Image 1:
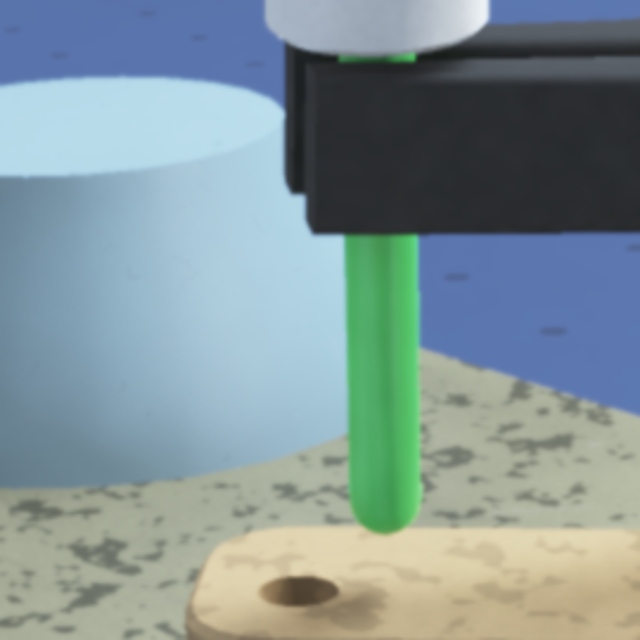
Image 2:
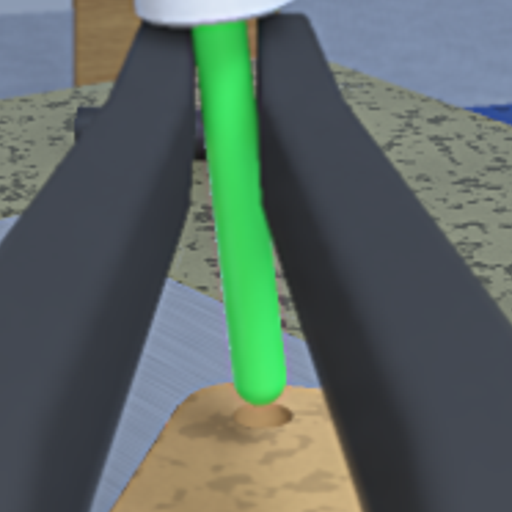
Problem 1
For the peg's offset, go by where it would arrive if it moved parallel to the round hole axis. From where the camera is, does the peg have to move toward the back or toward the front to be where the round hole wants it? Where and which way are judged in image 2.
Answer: back
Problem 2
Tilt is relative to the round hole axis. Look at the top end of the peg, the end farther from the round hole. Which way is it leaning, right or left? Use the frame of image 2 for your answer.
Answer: Left
